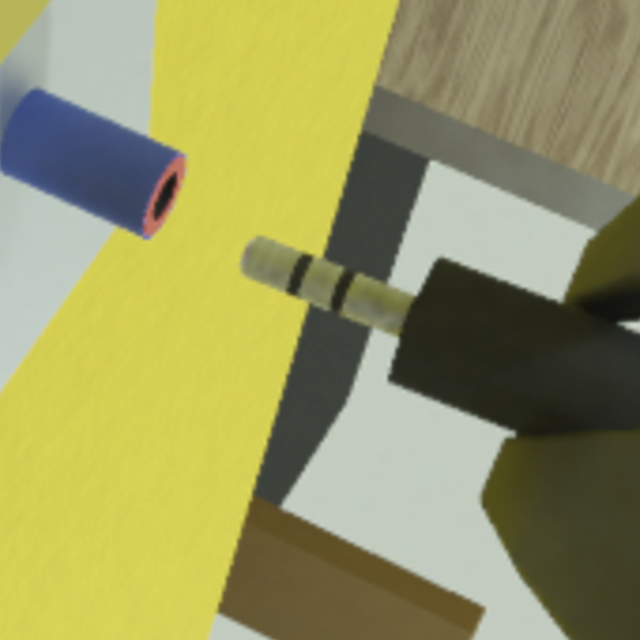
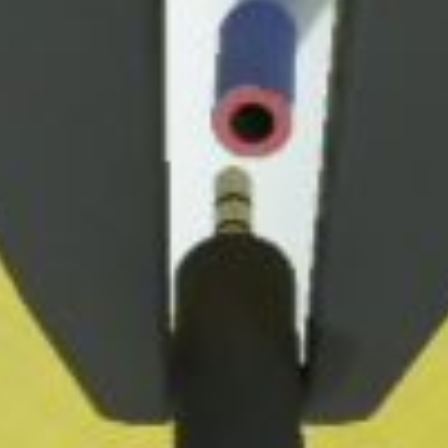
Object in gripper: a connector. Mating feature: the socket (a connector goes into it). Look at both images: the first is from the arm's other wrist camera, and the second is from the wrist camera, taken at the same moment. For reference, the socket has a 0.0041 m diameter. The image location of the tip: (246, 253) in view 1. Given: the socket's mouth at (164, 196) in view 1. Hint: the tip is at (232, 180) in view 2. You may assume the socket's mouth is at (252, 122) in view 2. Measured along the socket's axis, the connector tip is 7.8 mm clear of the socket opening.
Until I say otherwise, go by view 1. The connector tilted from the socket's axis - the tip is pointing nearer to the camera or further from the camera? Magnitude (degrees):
1° nearer
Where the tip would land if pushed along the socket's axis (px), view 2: (236, 125)
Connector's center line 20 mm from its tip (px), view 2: (235, 332)
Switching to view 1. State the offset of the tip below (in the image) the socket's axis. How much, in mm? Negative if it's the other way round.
1.4
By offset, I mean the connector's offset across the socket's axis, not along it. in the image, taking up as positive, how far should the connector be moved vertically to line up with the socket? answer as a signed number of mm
+1.4 mm
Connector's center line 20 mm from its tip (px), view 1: (488, 348)
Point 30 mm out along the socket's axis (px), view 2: (238, 346)
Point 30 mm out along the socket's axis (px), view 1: (517, 356)
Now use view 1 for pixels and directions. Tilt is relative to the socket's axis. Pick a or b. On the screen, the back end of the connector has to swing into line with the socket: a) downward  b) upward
a
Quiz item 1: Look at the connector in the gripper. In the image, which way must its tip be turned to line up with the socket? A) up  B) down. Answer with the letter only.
A
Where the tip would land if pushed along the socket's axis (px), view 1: (157, 213)
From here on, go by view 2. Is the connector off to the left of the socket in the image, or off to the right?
It's off to the left.
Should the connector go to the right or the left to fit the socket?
It should go to the right.
